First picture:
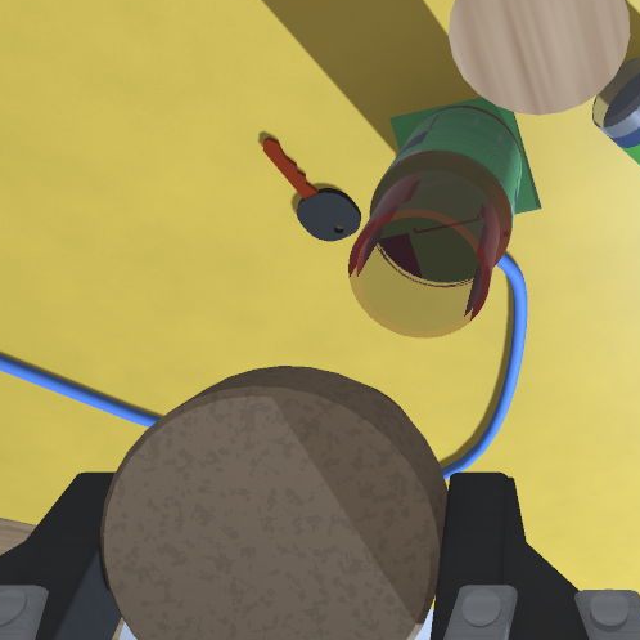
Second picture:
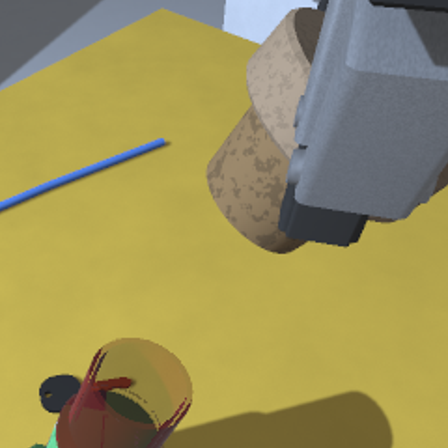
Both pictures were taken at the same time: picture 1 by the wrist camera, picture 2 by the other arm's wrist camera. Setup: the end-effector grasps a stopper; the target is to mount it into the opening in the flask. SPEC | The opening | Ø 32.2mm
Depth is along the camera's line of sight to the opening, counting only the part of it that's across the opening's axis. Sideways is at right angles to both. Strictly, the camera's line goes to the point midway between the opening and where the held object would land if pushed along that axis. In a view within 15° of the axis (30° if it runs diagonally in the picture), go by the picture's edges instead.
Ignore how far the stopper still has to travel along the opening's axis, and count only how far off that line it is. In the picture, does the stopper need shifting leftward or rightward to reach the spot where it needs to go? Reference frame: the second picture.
It needs shifting leftward.

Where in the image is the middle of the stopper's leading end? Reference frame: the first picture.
(339, 461)

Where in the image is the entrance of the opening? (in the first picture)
(419, 275)

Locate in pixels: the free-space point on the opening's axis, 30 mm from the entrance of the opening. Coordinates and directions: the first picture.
(397, 331)

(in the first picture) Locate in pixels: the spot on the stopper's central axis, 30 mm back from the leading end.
(273, 547)

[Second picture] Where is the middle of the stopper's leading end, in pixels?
(254, 202)

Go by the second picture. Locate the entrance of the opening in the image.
(141, 381)

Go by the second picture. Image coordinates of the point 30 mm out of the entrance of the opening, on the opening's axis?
(173, 327)

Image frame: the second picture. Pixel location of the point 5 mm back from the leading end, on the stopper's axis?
(270, 188)

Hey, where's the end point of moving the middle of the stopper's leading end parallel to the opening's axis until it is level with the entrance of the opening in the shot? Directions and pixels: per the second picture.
(146, 382)

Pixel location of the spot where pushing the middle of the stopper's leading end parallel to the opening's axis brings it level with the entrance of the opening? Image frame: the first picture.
(418, 269)
